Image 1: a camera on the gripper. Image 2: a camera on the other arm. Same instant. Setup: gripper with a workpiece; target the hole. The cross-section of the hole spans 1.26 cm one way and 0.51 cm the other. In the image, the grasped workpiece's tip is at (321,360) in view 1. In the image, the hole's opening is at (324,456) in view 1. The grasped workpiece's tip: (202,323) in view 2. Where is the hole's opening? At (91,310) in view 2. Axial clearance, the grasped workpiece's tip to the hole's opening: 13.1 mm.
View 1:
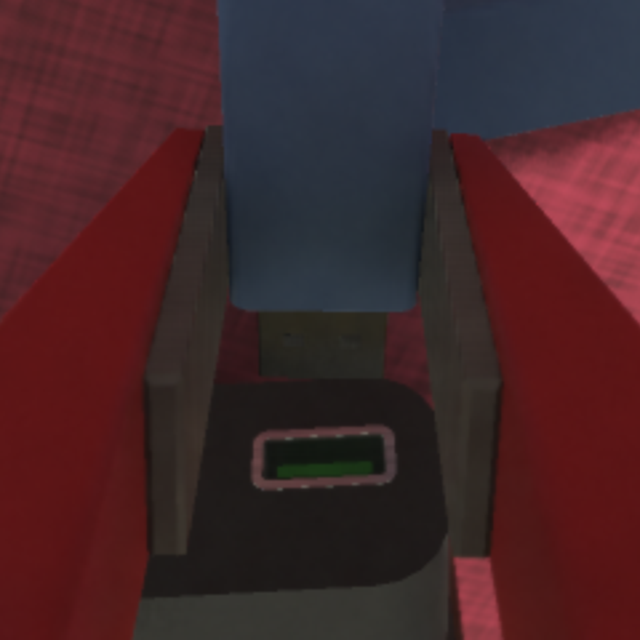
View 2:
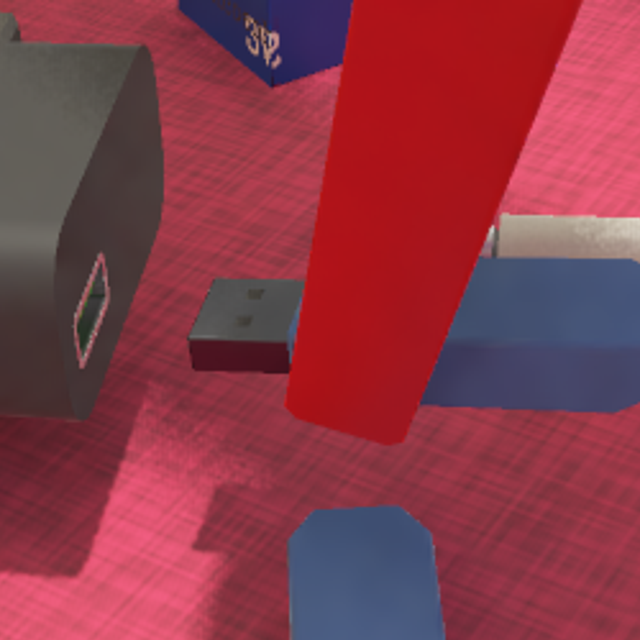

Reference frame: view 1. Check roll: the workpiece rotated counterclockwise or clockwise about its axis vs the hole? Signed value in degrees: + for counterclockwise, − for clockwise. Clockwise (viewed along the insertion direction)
-1.6

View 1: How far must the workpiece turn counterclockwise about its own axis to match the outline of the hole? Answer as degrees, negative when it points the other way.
+1.6

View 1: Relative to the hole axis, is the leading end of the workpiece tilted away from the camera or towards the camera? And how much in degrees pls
away, 4.4°

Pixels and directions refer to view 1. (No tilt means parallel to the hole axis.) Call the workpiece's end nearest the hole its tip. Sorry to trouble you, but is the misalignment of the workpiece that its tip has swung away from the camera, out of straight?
Yes

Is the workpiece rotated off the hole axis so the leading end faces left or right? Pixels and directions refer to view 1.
left

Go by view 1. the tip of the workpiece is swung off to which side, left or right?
left
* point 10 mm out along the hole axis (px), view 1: (319,388)
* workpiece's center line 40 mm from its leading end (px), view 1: (329,28)
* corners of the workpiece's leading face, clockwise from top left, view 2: (213,276), (218,311), (192,371), (186,337)
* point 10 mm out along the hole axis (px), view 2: (176,314)
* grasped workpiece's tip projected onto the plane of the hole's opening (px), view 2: (91,318)
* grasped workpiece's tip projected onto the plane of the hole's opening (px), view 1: (328,450)
